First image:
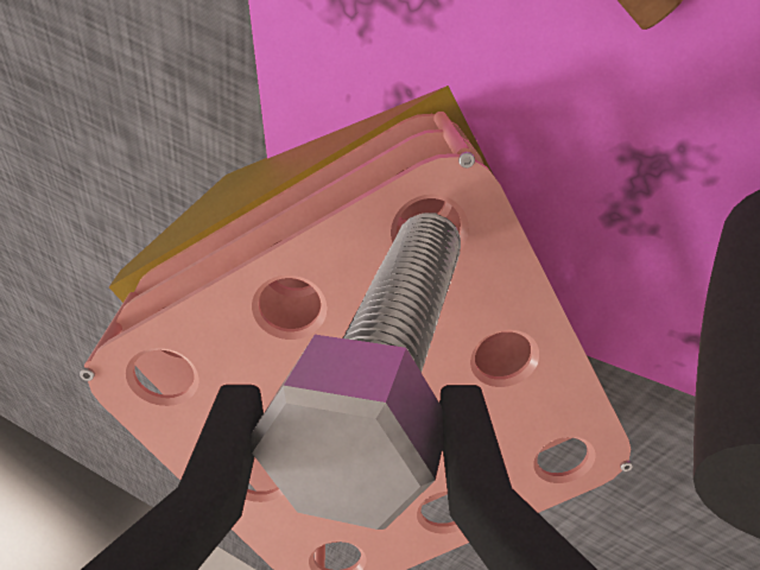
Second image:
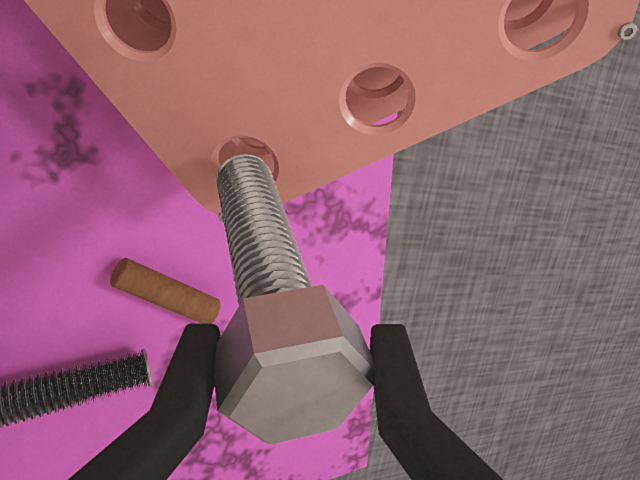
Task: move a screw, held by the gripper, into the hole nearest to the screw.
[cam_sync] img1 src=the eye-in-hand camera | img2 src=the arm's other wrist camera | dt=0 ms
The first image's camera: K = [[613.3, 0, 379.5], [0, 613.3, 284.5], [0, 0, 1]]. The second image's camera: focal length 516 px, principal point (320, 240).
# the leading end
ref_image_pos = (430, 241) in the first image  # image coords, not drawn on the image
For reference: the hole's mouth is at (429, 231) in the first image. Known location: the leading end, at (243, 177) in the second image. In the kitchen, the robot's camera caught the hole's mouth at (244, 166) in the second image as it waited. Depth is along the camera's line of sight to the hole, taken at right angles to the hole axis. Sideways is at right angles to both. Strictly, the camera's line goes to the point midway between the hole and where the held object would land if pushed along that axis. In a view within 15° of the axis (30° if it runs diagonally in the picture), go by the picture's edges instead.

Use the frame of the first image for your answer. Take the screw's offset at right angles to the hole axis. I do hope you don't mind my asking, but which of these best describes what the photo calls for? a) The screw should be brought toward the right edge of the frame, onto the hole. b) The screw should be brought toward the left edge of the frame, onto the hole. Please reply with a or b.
a

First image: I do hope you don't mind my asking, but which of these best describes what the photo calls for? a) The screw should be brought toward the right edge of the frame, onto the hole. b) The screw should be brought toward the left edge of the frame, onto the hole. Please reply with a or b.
a

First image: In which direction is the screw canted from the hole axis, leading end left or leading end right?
Right

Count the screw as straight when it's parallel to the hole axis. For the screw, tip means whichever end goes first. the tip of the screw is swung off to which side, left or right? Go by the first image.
right
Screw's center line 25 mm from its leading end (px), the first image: (413, 279)
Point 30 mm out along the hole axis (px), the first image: (444, 274)
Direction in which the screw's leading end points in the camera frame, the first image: [0.25, -0.48, 0.84]
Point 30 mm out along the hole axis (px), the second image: (228, 215)
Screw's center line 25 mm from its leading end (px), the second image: (254, 216)
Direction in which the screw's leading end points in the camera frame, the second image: [-0.25, -0.59, 0.77]
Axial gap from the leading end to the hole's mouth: 7 mm
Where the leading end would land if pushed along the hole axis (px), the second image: (247, 166)
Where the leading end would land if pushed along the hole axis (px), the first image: (427, 231)
